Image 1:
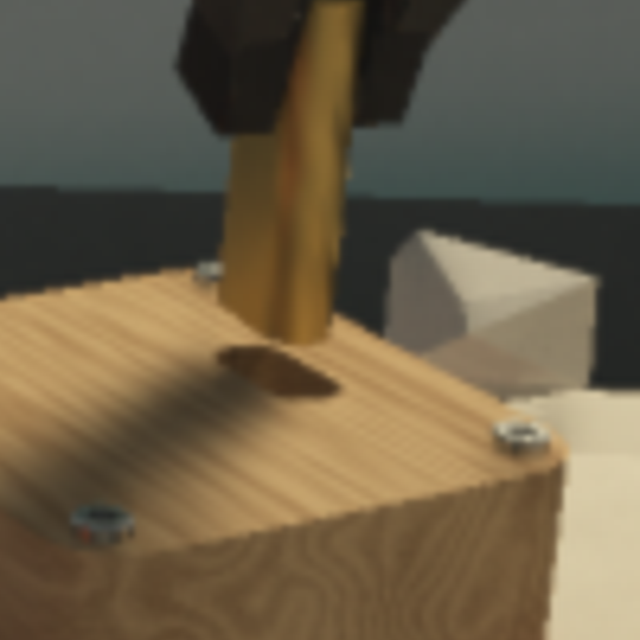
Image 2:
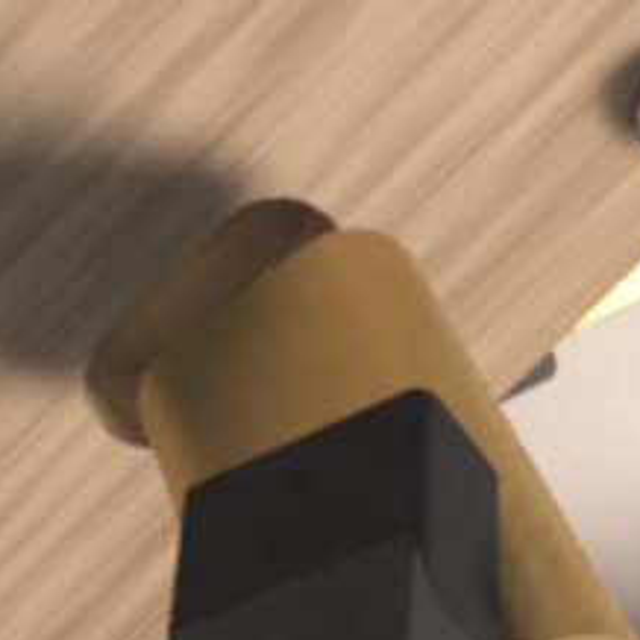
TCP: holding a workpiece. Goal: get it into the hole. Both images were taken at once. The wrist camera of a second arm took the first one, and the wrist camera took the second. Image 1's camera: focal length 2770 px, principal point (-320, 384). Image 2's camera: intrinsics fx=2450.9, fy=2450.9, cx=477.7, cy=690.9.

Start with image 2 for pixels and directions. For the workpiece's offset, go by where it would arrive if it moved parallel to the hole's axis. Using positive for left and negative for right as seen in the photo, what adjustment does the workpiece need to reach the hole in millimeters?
+2.5 mm

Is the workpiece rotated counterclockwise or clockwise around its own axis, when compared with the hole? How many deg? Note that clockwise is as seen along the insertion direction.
clockwise, 9°

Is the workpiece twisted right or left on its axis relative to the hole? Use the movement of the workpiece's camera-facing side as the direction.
right

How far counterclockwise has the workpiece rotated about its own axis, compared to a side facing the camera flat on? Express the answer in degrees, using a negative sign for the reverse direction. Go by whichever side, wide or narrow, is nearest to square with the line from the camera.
13

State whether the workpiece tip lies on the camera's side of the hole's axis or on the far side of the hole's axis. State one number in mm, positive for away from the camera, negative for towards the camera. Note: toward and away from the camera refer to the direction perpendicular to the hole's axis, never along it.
-0.2
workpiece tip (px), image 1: (272, 317)
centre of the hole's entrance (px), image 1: (277, 371)
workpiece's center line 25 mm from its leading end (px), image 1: (297, 72)
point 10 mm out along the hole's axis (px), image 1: (284, 276)
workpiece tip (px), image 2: (281, 347)
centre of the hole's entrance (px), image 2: (216, 326)
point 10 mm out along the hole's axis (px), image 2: (260, 422)
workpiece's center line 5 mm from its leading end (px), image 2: (305, 398)
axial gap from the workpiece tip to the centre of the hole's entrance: 4.8 mm
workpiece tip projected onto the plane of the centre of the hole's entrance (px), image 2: (259, 302)
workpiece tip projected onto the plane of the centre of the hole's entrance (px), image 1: (269, 362)
